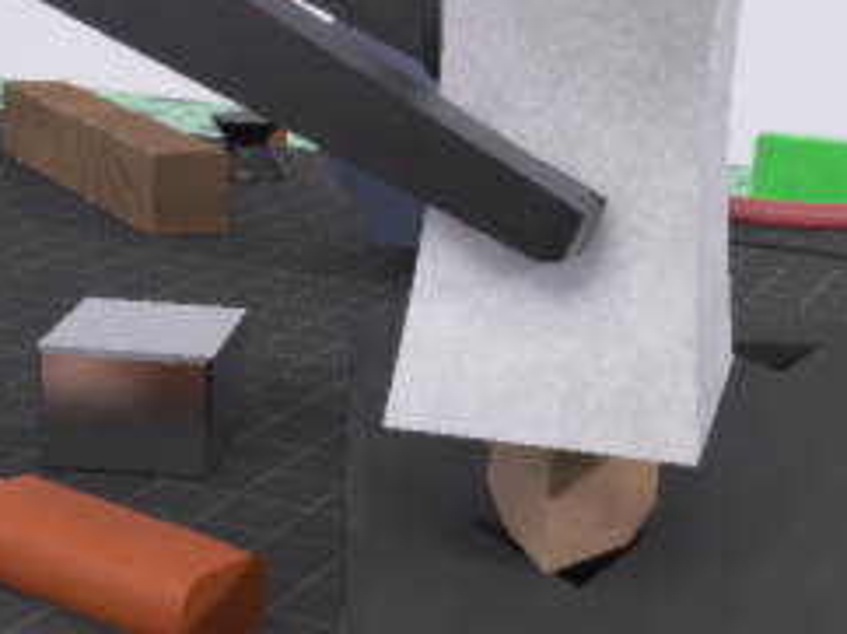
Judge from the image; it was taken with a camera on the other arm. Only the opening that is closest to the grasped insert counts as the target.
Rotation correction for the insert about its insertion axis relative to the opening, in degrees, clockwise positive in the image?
-16

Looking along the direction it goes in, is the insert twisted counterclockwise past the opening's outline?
No.

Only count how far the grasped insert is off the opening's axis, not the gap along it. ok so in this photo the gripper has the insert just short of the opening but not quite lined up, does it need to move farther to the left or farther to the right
farther to the right
